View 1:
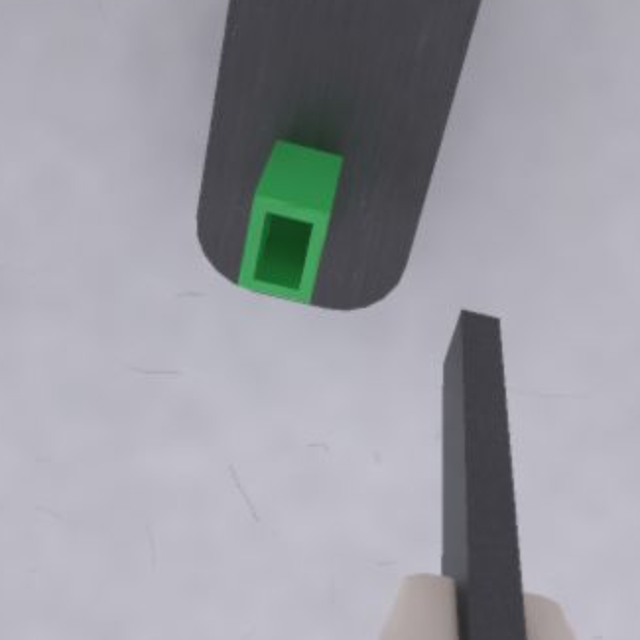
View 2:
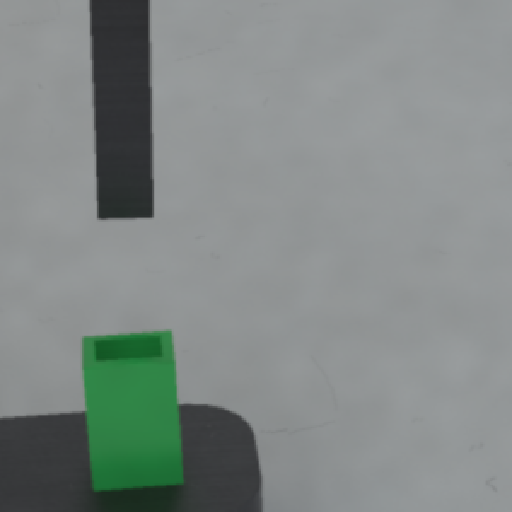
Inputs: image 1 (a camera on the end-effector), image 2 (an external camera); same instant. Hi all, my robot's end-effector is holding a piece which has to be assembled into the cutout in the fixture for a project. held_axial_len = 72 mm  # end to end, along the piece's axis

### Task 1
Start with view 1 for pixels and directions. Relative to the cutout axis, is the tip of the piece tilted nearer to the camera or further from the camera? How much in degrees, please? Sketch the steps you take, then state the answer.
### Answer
If it were straight, the piece would be seen about 30° from end-on
It's seen about 33° from end-on
Its tail end leans 33 - 30 = 3° further from the camera, so its tip points nearer to the camera
Answer: nearer, 3 deg
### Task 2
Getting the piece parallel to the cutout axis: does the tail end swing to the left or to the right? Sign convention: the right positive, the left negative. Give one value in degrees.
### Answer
0
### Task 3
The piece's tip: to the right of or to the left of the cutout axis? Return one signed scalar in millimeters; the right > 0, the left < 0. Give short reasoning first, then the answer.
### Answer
Tip at (470, 340), cutout at (282, 252)
Gap along the axis ≈ 11.6 mm
Pushed straight in, it lands at (468, 304)
Its miss has a component of 190.0 px to the right
Scale that way ≈ 6.36 px/mm
Offset = 190.0 / 6.36 = 29.9 mm
Answer: +29.9
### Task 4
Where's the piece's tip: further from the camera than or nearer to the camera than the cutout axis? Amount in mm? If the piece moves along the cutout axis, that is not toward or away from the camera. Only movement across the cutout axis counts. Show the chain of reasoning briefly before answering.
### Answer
View 1: tip at (470, 340), cutout at (282, 252)
View 2: tip at (125, 213), cutout at (127, 348)
Let g be the gap along the axis, d the offset away from view 1's camera, and s the offset to the right in view 1
s ≈ 29.9 mm
In view 1 it looks 4.0 mm out along the axis: 0.44 g + 0.87 d - 0.19 s = 4.0
In view 2 it looks 25.1 mm out along the axis: 0.87 g + 0.06 d + 0.49 s = 25.1
Solving: g = 11.6 mm, d = 5.2 mm
Answer: further, 5.2 mm
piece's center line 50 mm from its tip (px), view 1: (479, 588)
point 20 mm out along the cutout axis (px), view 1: (263, 314)
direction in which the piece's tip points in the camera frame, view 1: [-0.01, -0.57, 0.82]
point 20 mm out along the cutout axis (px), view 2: (119, 245)
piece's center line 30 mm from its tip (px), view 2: (121, 60)
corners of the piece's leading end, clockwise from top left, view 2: (99, 208), (150, 206), (151, 218), (99, 219)
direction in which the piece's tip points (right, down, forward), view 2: [-0.01, 0.87, 0.49]
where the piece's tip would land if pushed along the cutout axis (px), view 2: (129, 268)
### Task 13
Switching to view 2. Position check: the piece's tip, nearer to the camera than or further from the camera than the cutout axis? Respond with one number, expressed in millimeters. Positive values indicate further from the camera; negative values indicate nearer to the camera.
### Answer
+30.3
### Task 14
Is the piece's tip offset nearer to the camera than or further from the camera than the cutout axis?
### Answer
further
